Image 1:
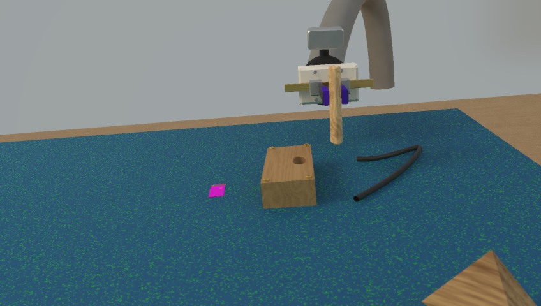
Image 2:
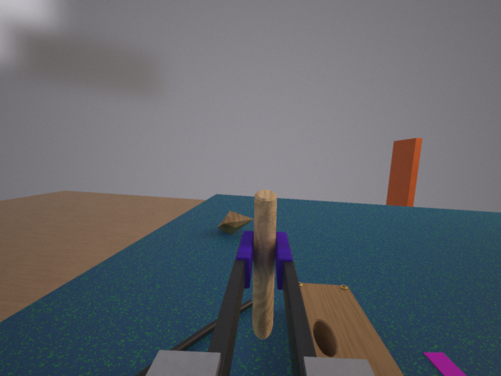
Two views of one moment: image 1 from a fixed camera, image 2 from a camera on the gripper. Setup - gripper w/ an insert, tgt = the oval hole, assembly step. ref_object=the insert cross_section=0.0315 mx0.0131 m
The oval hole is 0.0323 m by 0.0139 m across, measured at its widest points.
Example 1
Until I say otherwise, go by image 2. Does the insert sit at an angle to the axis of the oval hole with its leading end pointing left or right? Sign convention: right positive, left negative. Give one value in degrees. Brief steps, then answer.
Leading end at [262, 321]
50 mm back along its center line: [264, 247]
If it were straight, that would be at [267, 246]
The difference has a component of 2.2 px left
At about 1.63 px/mm, that's 2.2 / 1.63 = 1.3 mm
Its rear end leans asin(1.3 / 50) = 1° that way, so its leading end points right
Answer: 1
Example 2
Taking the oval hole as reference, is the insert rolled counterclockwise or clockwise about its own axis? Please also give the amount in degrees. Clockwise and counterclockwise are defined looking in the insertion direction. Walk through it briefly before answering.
Across its leading end, its midline runs from [254, 321] to [271, 322]
Matched to the oval hole, that would run from [254, 321] to [271, 322]
So it's rolled about 0°
Answer: 0°
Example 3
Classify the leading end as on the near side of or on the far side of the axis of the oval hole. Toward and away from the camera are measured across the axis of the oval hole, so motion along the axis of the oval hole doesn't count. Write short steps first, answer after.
Image 2: leading end at [262, 321], oval hole at [324, 336]
Image 1: leading end at [336, 141], oval hole at [299, 159]
Let g be the gap along the axis, d the offset away from image 2's camera, and s the offset to the right in image 2
s ≈ -40.4 mm
In image 2 it looks -1.6 mm out along the axis: 0.8 g + 0.6 d + 0.08 s = -1.6
In image 1 it looks 16.7 mm out along the axis: 0.96 g - 0.28 d + 0.05 s = 16.7
Solving: g = 14.6 mm, d = -16.8 mm
Answer: near side
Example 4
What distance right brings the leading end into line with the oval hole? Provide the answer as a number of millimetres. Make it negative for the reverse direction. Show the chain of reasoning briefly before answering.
Leading end at [262, 321], oval hole at [324, 336]
Gap along the axis ≈ 14.7 mm
Pushed straight in, it lands at [261, 342]
Its miss has a component of 62.4 px left
Scale that way ≈ 1.55 px/mm
Offset = 62.4 / 1.55 = 40.3 mm
Answer: 40.3
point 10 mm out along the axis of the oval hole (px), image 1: [298, 151]
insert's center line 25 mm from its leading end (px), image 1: [335, 119]
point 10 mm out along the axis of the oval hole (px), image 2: [325, 322]
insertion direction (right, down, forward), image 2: [-0.05, 0.99, 0.13]
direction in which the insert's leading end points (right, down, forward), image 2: [-0.02, 0.99, 0.15]
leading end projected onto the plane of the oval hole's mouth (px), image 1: [337, 154]
